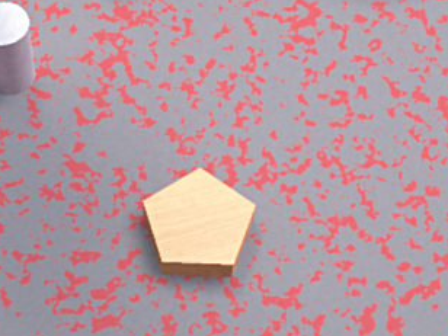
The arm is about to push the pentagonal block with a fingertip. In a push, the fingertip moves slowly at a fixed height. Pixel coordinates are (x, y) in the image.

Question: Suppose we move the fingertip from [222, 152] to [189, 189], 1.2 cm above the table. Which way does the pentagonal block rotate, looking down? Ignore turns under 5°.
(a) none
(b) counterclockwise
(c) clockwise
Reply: b
